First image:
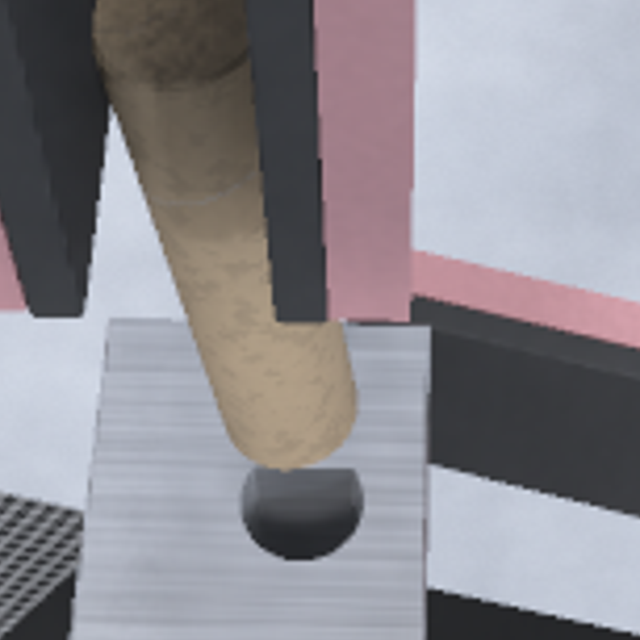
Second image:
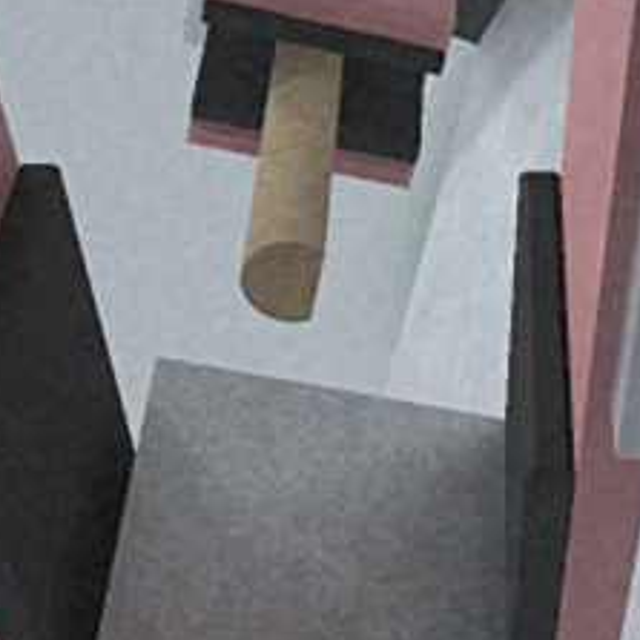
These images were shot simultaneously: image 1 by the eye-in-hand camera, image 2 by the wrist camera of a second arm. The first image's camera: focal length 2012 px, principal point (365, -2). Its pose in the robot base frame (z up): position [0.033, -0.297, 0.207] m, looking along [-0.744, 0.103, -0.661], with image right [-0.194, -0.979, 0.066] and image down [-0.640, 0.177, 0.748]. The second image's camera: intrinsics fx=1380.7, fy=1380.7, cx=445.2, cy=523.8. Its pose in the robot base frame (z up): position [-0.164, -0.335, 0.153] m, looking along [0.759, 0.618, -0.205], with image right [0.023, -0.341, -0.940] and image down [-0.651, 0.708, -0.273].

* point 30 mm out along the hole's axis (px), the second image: (324, 192)
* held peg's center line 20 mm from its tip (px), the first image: (240, 231)
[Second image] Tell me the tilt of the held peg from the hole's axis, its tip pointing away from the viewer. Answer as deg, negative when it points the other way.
-5.1
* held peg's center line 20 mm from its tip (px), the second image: (305, 148)
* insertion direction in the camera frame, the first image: [0.01, 0.61, 0.80]
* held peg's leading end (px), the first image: (291, 408)
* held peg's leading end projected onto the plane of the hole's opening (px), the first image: (301, 529)
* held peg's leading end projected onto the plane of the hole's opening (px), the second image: (267, 454)
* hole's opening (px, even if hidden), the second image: (294, 459)
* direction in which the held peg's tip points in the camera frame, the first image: [0.10, 0.60, 0.79]
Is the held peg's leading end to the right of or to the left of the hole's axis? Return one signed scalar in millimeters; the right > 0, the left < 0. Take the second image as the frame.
-2
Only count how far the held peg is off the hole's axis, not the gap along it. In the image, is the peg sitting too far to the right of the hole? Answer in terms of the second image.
No
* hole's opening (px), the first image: (301, 501)
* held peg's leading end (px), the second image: (289, 285)
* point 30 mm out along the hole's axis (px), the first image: (283, 274)
